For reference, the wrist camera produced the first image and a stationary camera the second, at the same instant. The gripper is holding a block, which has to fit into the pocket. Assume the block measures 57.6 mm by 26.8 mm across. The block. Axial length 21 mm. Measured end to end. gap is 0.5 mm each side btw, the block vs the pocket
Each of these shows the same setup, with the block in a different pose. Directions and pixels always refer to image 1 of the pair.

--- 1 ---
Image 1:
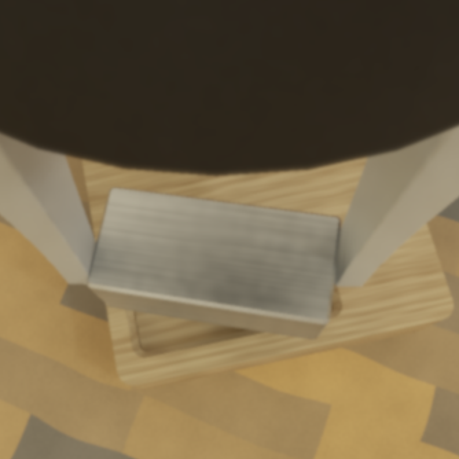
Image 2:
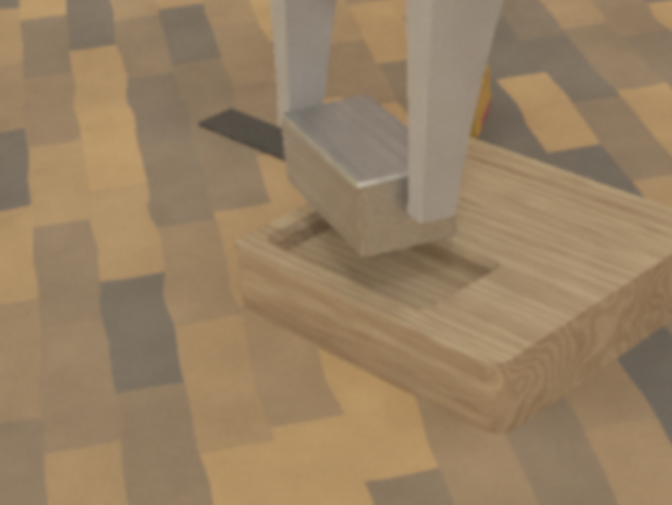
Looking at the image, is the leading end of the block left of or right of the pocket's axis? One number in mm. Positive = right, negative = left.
-3.2
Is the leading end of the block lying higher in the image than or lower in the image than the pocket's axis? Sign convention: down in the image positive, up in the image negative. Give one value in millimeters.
0.6
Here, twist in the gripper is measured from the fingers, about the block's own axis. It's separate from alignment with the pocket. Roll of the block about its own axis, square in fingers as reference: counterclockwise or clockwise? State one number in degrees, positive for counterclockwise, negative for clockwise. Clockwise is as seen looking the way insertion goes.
-9
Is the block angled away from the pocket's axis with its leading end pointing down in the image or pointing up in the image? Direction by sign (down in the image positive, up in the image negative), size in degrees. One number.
2
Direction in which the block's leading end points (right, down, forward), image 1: [0.08, 0.28, 0.96]

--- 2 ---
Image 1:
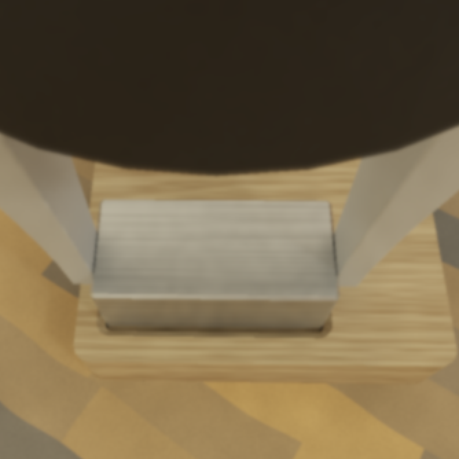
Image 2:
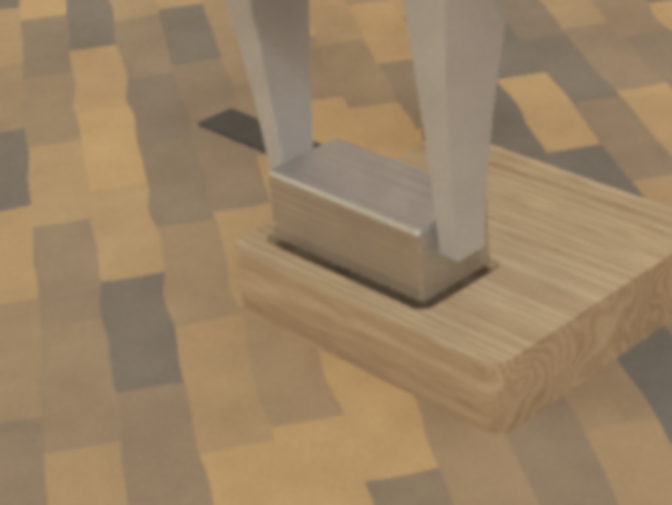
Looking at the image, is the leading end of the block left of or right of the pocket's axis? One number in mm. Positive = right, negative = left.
0.0
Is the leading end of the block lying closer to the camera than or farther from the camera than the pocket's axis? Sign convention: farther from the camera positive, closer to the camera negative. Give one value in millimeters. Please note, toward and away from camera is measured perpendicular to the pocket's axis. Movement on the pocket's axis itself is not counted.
0.0
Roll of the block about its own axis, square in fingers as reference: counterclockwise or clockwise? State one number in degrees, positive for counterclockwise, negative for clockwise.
0
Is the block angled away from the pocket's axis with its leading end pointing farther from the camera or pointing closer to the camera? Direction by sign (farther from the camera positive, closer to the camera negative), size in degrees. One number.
0
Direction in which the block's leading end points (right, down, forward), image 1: [0.01, 0.40, 0.92]

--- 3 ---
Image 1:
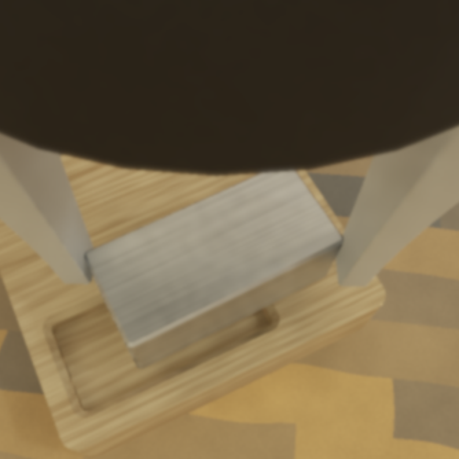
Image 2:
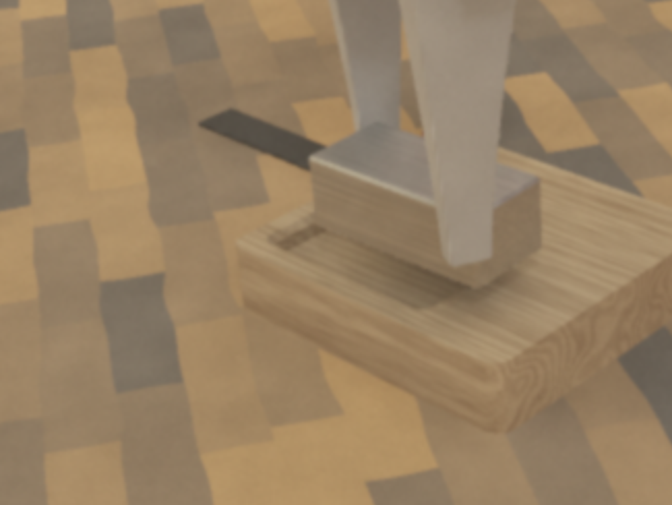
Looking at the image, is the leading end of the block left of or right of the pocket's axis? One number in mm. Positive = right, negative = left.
15.7
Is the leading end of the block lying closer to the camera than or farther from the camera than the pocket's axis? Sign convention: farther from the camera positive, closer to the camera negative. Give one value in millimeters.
6.9
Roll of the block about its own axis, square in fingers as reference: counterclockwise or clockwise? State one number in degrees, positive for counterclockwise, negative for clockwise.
29
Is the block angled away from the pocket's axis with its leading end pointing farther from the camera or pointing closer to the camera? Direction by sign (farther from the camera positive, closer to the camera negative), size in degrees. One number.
0
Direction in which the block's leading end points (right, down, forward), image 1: [0.00, 0.39, 0.92]

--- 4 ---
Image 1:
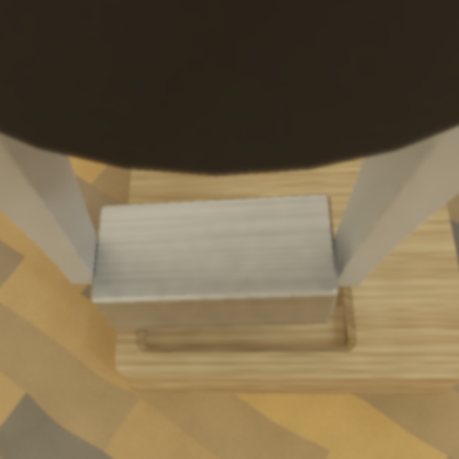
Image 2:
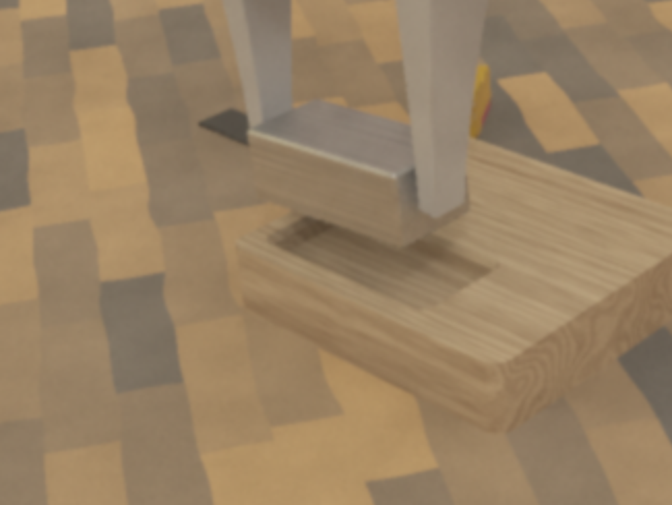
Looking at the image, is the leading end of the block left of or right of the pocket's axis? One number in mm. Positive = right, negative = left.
-6.8
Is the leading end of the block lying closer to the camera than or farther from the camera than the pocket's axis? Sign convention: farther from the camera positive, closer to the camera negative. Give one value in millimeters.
0.9
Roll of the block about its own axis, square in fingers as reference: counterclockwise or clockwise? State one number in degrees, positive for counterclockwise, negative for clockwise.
0
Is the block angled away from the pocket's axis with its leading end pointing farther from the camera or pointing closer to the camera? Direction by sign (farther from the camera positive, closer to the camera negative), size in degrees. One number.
0
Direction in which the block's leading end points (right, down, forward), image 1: [0.12, 0.40, 0.91]
